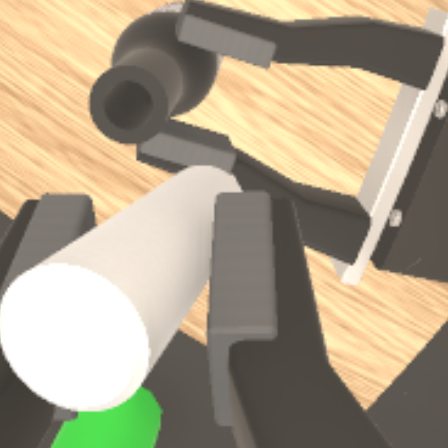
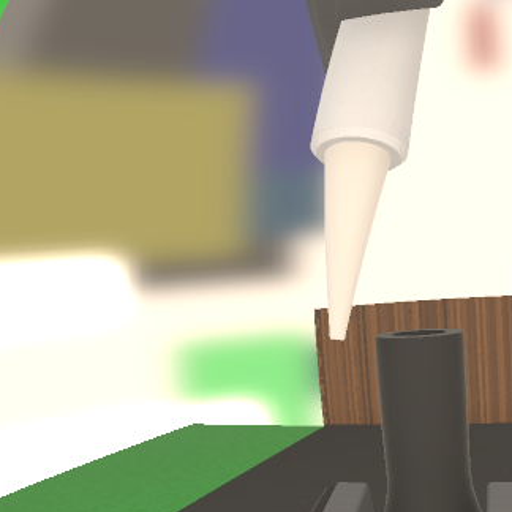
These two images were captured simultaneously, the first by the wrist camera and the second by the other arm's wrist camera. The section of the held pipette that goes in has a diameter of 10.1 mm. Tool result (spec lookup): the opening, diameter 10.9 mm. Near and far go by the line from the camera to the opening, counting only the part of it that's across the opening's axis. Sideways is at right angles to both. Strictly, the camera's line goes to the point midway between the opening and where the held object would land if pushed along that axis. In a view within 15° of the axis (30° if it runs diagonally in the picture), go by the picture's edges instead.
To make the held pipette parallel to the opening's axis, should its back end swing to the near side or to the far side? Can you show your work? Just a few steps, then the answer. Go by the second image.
If it were straight, the held pipette would be seen about 85° from end-on
It's seen about 92° from end-on
Its back end leans 92 - 85 = 7° to the far side, so its tip points to the near side
Answer: near side
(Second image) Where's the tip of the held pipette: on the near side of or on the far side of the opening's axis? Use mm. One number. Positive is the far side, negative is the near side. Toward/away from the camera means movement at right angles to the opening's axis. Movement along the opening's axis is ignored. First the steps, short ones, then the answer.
The second image: tip at (337, 339), opening at (419, 332)
The first image: tip at (231, 179), opening at (128, 105)
Let g be the gap along the axis, d the offset away from the second image's camera, and s the offset to the right in the second image
s ≈ -13.4 mm
In the second image it looks -0.2 mm out along the axis: 1.0 g + 0.09 d + 0.01 s = -0.2
In the first image it looks 26.9 mm across the axis (right is positive): -0.8 d - 0.59 s = 26.9
Solving: g = 2.1 mm, d = -23.7 mm
Answer: -23.7
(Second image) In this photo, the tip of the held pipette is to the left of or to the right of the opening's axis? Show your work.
Tip at (337, 339), opening at (419, 332)
Gap along the axis ≈ 1.9 mm
Pushed straight in, it lands at (338, 353)
Its miss has a component of 80.2 px left
Scale that way ≈ 5.98 px/mm
Offset = 80.2 / 5.98 = 13.4 mm
Answer: left
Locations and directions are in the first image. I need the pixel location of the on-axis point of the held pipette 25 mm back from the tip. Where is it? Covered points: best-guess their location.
(207, 203)
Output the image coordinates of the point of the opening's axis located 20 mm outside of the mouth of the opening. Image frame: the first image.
(108, 128)
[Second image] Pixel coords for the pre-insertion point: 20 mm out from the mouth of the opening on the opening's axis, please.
(414, 230)
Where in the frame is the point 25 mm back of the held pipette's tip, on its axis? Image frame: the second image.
(355, 172)
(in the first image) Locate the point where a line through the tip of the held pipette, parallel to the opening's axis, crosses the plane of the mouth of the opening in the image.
(231, 176)
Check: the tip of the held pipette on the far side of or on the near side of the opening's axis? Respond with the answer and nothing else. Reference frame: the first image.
far side
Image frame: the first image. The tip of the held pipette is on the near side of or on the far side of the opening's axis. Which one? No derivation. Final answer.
far side
